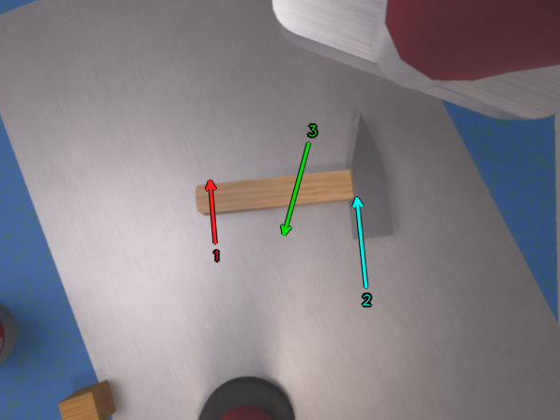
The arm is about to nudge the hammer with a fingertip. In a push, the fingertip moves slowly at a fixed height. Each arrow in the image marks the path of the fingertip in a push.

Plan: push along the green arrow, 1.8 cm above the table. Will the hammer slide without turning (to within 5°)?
No.
